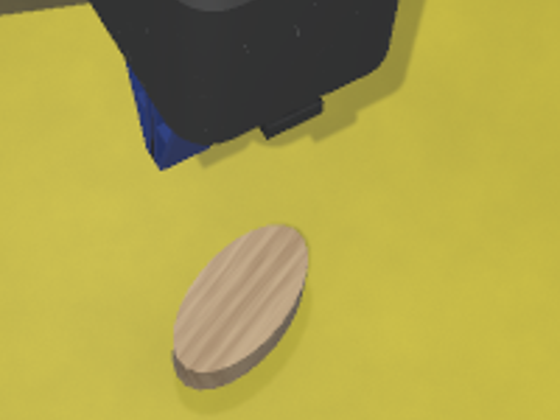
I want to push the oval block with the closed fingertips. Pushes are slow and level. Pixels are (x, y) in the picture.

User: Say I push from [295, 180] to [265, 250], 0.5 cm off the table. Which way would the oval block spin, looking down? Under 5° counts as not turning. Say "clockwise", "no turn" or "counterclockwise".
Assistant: no turn
